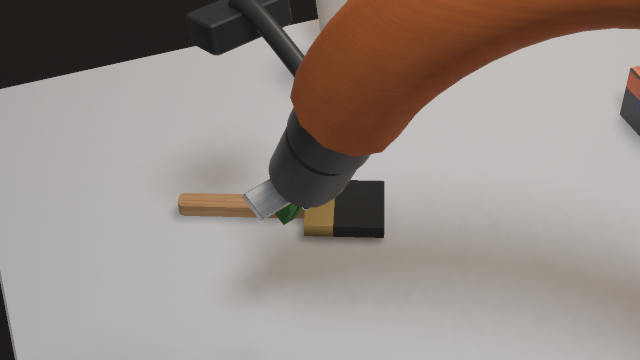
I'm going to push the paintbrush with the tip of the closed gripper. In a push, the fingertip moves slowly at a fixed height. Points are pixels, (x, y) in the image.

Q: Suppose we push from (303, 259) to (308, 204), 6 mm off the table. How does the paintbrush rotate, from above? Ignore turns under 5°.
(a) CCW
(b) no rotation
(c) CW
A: b
